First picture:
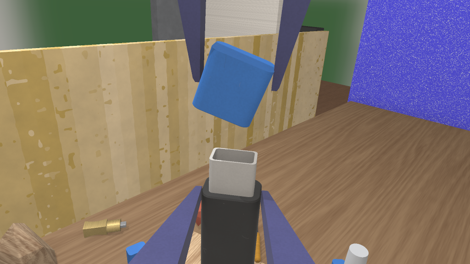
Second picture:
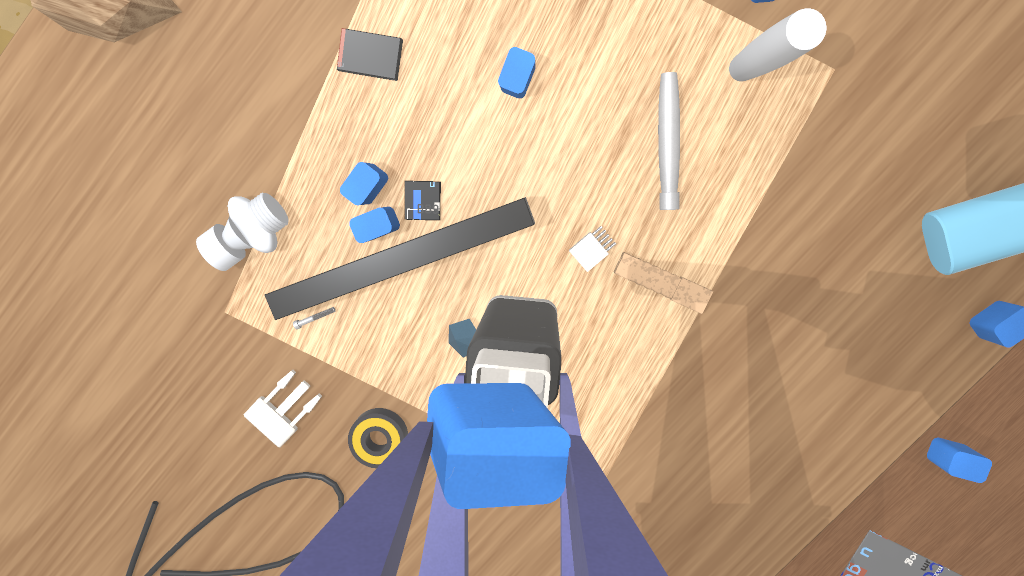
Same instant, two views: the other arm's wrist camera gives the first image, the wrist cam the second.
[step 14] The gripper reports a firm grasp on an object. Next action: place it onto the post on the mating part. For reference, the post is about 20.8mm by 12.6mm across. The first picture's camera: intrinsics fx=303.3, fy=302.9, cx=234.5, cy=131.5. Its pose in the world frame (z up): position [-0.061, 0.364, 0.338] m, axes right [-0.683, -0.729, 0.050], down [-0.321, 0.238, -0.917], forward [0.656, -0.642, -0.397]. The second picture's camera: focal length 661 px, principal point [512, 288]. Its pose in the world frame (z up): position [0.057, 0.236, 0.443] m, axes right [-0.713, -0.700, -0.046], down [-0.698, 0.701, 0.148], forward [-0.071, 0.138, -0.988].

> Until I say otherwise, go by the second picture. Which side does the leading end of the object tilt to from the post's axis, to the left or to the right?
Left
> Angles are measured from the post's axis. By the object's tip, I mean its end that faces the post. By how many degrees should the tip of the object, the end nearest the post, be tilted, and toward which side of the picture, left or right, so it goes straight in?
18.7° to the right
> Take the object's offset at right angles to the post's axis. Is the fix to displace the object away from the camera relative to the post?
No
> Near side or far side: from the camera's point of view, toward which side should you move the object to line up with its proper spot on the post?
Near side
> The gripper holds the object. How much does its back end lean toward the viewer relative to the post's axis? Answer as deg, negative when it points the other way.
-0.5
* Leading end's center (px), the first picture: [222, 110]
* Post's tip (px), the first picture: [234, 155]
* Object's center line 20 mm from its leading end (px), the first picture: [240, 67]
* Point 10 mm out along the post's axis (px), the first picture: [235, 135]
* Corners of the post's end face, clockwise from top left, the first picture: [214, 147], [257, 151], [256, 164], [208, 159]
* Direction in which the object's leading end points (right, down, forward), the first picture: [-0.36, 0.82, 0.45]
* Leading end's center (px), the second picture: [480, 417]
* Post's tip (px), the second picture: [509, 390]
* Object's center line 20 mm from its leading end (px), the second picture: [502, 456]
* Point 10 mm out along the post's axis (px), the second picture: [507, 402]
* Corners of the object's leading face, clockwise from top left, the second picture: [429, 383], [535, 382], [528, 449], [424, 453]
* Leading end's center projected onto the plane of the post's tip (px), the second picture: [488, 389]
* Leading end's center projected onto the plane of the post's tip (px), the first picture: [221, 154]
